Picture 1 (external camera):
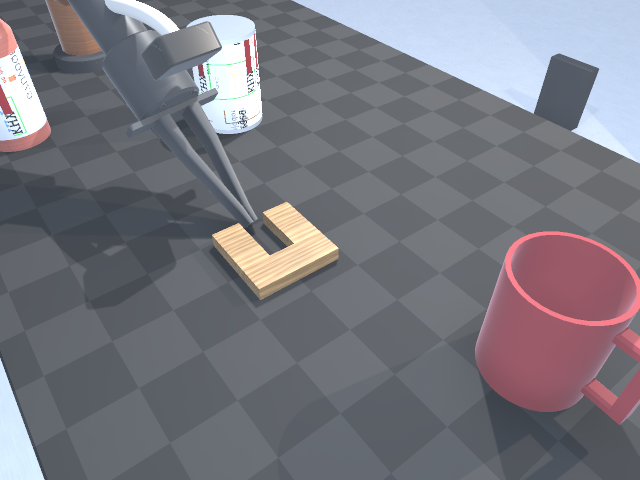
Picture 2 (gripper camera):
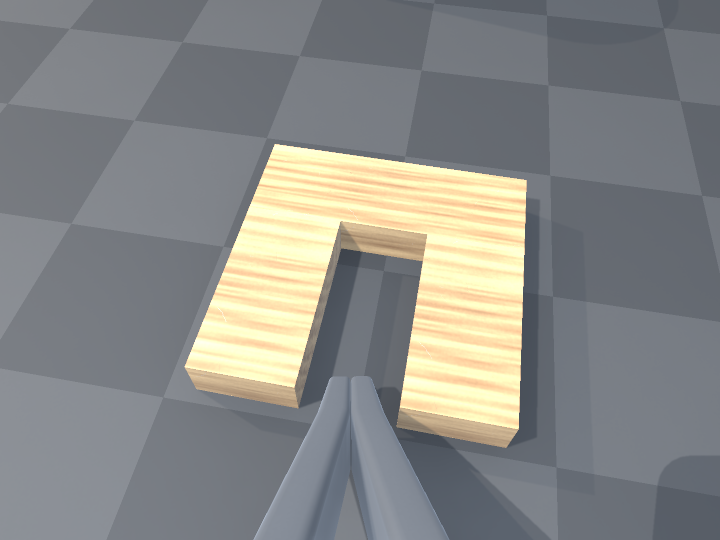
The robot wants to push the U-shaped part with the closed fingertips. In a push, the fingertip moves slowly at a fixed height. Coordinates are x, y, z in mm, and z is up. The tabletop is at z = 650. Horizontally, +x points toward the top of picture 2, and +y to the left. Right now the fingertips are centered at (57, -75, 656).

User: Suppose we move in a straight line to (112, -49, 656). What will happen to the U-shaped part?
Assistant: It slides, and turns clockwise by about 35° (seen from above).
